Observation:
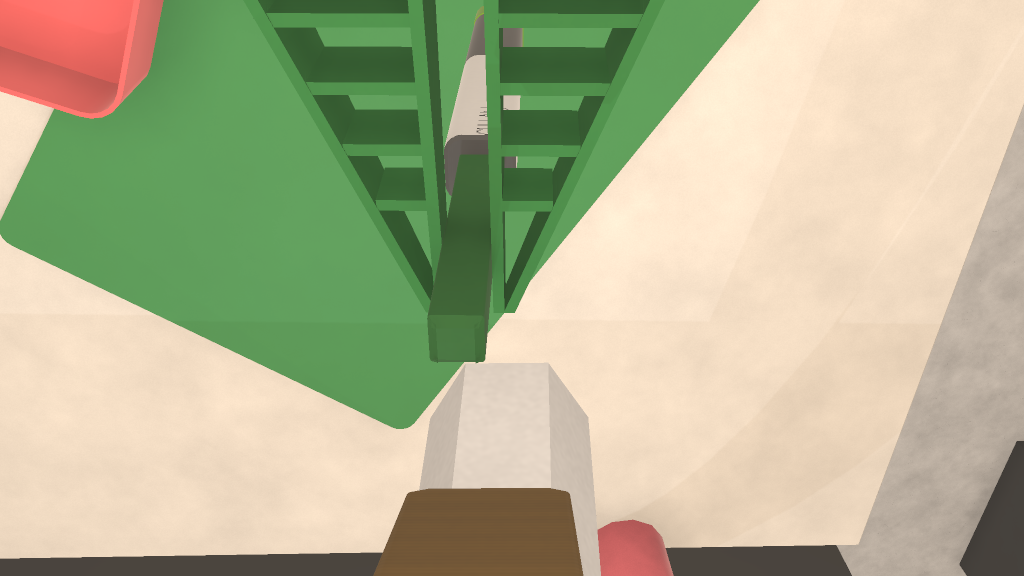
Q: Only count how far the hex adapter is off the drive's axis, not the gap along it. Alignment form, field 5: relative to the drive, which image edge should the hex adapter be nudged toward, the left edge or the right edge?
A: Left edge
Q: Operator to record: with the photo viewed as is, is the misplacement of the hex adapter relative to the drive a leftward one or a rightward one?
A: Rightward
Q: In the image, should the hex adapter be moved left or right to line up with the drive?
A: Left
